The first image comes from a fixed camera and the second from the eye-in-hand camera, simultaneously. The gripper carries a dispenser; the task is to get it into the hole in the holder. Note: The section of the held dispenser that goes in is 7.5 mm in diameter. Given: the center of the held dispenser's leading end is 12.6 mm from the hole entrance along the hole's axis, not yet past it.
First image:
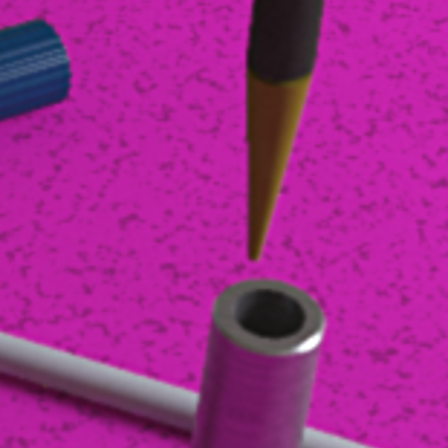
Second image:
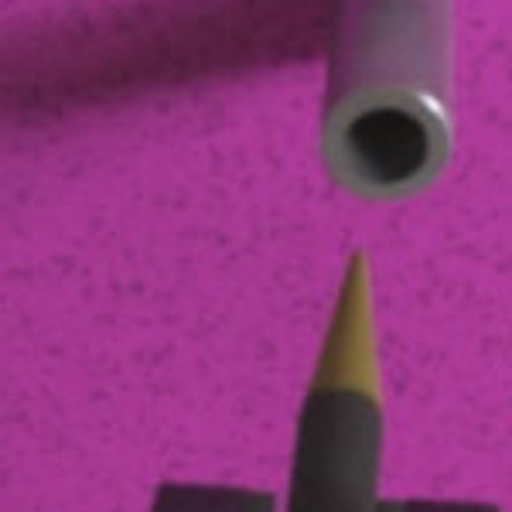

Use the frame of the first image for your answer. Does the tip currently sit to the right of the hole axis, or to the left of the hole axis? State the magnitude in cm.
0.29 cm left
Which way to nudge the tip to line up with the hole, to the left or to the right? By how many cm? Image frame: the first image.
0.29 cm right
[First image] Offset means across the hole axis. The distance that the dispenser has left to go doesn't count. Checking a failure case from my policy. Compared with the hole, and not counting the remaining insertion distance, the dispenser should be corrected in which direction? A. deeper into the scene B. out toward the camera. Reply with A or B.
A
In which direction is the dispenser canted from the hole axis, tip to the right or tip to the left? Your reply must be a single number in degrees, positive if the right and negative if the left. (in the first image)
1
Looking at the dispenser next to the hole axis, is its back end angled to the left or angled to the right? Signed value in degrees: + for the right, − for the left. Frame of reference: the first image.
-1
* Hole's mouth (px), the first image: (269, 313)
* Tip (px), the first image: (253, 257)
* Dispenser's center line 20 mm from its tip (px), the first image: (272, 120)
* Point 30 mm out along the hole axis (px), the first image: (304, 116)
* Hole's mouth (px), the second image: (385, 146)
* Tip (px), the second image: (358, 256)
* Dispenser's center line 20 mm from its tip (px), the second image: (346, 369)
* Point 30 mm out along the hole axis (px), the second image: (378, 304)
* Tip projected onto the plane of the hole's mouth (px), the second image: (362, 193)
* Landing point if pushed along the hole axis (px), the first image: (240, 338)
